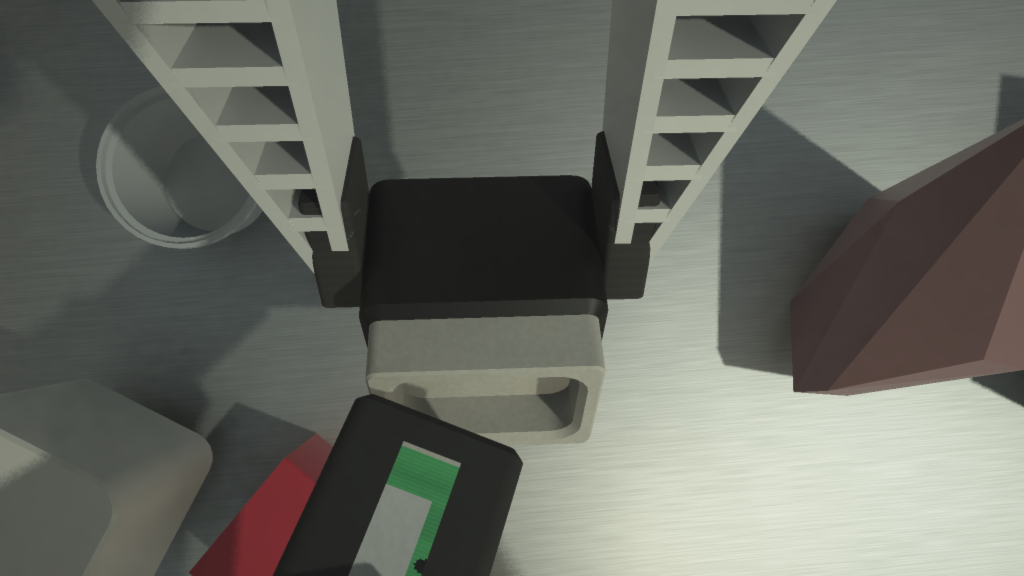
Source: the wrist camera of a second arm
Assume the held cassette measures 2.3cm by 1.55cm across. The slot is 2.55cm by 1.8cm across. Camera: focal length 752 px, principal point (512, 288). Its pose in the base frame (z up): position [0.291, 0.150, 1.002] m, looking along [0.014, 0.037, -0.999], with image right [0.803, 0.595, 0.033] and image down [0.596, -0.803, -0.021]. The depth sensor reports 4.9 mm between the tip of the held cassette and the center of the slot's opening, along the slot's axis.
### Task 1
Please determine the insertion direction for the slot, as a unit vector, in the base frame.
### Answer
[-0.51, 0.65, -0.56]
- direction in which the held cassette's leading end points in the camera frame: [0.28, -0.77, 0.58]
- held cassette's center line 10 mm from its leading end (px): (409, 508)
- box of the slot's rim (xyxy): [389, 379, 582, 442]
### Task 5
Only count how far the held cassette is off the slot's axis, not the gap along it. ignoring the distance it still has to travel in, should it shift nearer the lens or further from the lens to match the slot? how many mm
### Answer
further from the lens, 2.6 mm
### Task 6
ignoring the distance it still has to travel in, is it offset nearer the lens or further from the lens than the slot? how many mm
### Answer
nearer the lens, 2.6 mm
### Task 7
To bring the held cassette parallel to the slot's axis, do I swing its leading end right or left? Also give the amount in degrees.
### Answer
19 degrees left
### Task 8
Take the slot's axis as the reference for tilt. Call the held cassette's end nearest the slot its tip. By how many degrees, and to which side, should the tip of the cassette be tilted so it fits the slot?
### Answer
19° to the left
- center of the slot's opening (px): (487, 413)
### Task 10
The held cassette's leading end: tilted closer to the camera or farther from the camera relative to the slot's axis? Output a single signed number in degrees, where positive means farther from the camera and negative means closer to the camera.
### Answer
1
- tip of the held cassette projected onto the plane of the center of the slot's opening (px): (436, 406)
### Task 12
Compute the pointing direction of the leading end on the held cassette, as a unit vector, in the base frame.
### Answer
[-0.22, 0.80, -0.55]
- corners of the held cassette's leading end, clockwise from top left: (369, 392), (517, 449), (494, 480), (361, 429)
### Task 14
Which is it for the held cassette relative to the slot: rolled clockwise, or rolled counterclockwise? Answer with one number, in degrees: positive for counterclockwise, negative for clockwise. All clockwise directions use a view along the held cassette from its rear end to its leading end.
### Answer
-14
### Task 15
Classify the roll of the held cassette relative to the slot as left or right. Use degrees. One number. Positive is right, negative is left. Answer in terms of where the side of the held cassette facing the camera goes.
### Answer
14
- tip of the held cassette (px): (435, 439)
